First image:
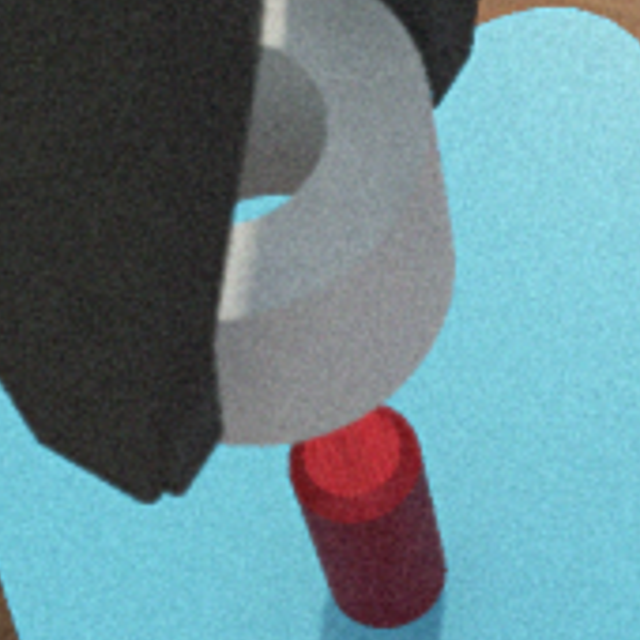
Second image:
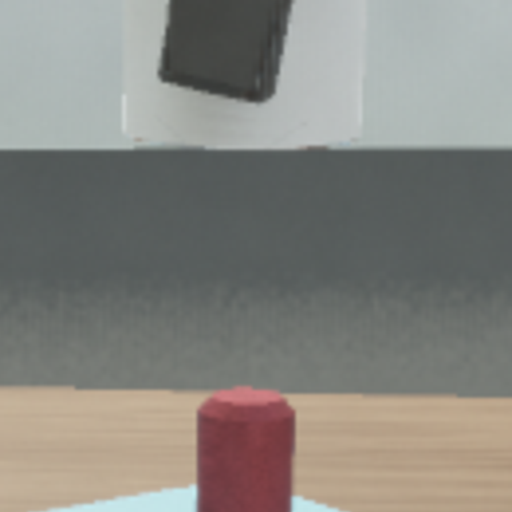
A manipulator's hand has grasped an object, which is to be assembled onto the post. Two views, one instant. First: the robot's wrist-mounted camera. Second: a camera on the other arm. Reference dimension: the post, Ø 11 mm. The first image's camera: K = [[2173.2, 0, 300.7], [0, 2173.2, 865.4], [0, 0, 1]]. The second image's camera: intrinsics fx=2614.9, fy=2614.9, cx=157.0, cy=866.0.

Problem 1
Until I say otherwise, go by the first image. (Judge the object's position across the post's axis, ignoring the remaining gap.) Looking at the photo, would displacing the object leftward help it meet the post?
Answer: No
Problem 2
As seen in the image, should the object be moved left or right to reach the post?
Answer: Right
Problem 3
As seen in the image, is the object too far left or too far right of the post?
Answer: Too far left
